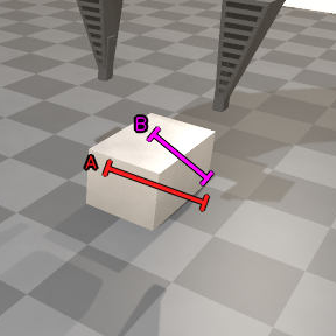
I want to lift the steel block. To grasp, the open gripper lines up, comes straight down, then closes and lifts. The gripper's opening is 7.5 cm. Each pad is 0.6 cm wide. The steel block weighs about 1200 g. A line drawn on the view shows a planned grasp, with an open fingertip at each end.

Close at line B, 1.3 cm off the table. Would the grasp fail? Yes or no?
Yes
